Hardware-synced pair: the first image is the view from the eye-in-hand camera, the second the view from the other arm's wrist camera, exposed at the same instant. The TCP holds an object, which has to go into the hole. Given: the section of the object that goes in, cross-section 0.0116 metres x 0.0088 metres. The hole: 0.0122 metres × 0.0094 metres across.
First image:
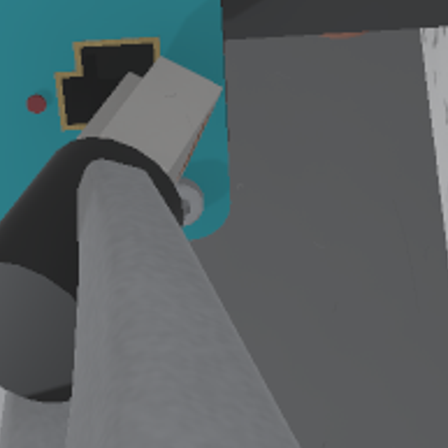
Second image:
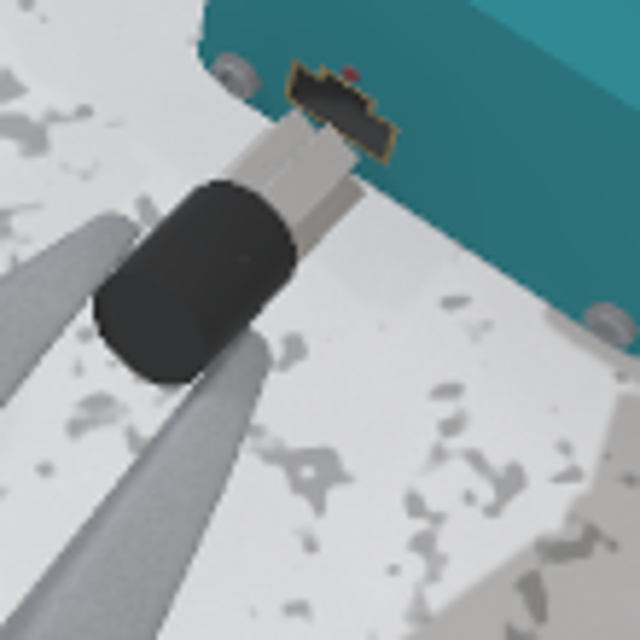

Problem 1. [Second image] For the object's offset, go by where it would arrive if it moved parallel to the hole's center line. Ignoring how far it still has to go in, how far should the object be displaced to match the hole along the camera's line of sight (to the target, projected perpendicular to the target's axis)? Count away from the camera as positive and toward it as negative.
-5 mm

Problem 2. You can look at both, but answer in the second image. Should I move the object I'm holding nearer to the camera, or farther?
I should move it nearer.

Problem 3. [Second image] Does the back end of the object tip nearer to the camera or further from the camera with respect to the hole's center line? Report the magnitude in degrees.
nearer, 20 degrees

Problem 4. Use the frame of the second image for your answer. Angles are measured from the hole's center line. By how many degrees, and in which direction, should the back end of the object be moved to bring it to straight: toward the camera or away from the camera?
20°, away from the camera

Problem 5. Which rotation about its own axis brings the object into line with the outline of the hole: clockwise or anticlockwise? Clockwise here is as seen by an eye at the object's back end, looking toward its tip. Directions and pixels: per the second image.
anticlockwise

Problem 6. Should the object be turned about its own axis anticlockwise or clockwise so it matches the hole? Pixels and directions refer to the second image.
anticlockwise
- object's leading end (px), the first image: [172, 115]
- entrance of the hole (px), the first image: [121, 98]
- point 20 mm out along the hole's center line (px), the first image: [114, 216]
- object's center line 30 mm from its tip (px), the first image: [40, 306]
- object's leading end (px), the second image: [313, 161]
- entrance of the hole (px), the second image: [340, 112]
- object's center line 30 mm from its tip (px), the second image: [166, 313]
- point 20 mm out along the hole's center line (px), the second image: [229, 248]
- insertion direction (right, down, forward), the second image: [0.61, -0.73, 0.29]
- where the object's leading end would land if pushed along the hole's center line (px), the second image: [334, 135]
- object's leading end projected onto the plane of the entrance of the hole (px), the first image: [172, 95]

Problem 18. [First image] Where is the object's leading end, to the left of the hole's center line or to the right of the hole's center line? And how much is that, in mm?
right, 5 mm

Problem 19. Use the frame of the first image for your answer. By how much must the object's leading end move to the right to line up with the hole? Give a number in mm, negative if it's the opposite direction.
-5
